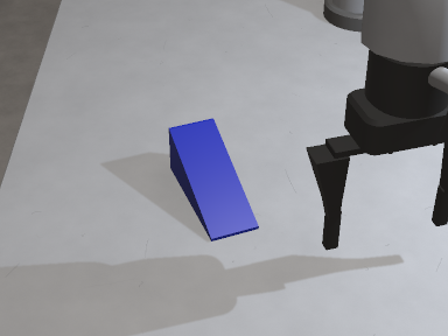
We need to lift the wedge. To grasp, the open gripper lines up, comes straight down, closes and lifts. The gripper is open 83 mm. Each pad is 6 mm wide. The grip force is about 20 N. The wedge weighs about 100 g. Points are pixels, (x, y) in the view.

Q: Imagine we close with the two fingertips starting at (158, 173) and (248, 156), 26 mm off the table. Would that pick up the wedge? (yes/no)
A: yes
